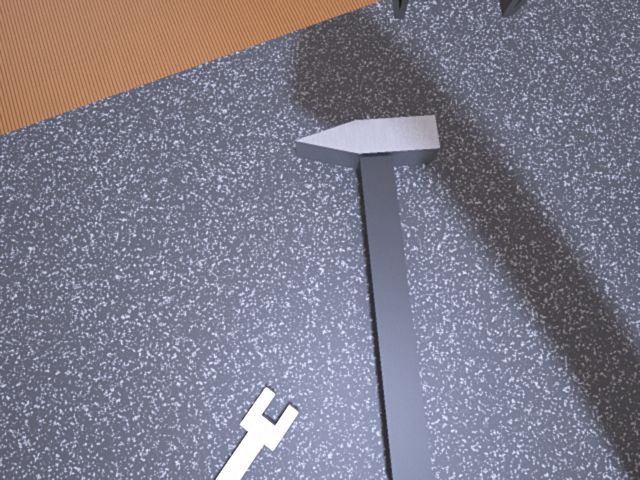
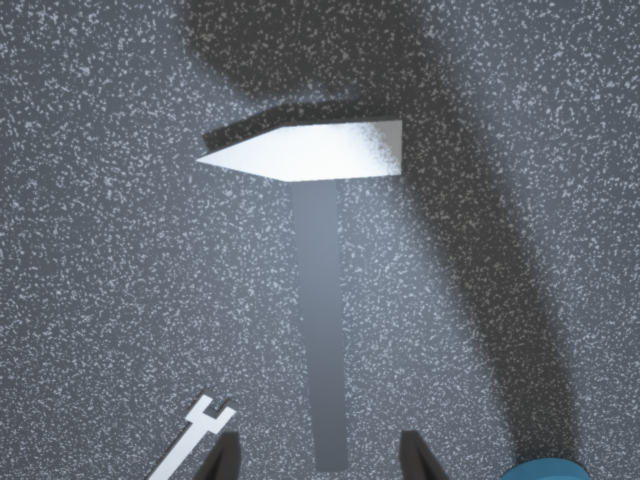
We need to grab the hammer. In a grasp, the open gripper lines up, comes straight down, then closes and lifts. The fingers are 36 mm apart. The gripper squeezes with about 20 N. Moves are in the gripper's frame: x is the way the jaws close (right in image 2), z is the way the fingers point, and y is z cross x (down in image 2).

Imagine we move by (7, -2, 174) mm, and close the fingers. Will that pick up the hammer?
No.
